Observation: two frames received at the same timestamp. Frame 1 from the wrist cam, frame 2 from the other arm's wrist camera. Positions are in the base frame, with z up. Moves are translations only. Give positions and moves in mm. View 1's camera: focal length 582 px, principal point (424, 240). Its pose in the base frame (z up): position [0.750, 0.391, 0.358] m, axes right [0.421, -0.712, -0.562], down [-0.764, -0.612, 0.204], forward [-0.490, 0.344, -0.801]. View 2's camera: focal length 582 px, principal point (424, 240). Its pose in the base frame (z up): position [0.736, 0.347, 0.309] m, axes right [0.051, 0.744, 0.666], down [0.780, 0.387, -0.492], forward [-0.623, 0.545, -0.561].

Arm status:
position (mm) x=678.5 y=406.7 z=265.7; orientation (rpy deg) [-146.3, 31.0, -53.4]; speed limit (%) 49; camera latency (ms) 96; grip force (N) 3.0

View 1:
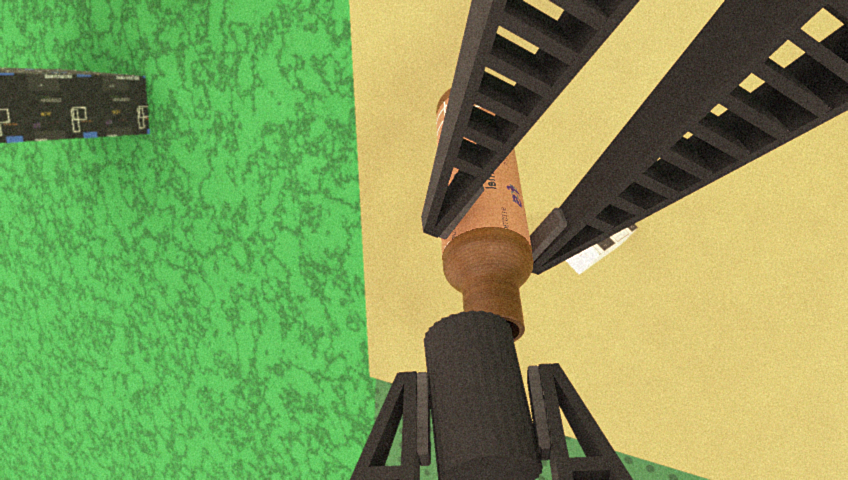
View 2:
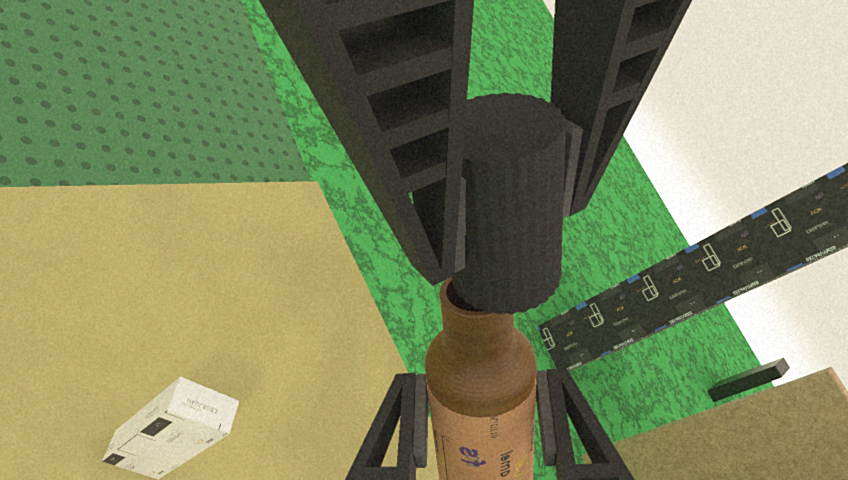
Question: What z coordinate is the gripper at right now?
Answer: 265.7 mm
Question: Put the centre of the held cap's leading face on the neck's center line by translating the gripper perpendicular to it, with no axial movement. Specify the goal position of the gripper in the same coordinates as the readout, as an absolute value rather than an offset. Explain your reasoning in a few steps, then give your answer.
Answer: Now at x=678.5 y=406.7 z=265.7
Move by x=2.4 y=-4.1 z=-3.4
x: 678.5 + 2.4 = 680.9
y: 406.7 - 4.1 = 402.6
z: 265.7 - 3.4 = 262.3
=> x=680.9 y=402.6 z=262.3
